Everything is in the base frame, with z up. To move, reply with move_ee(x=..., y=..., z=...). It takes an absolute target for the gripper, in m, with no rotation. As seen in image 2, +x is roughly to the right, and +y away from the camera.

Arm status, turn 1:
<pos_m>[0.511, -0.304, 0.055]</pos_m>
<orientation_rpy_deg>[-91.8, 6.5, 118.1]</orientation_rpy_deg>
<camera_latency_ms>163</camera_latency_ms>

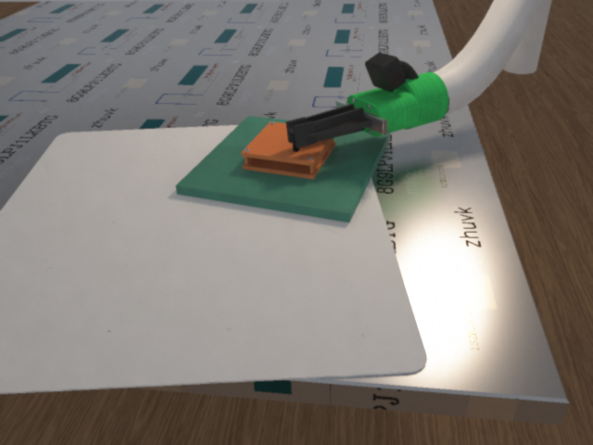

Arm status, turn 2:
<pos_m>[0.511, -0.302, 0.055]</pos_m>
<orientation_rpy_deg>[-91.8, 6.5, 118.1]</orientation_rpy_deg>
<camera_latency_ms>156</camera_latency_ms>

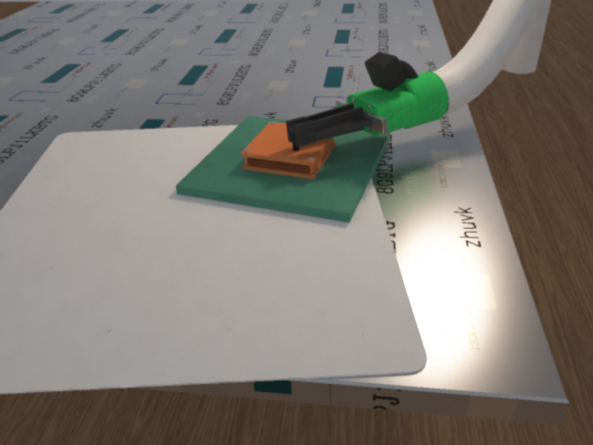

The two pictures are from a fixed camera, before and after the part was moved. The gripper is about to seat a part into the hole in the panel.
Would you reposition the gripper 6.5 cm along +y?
move_ee(x=0.511, y=-0.237, z=0.055)
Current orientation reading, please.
[-91.8, 6.5, 118.1]
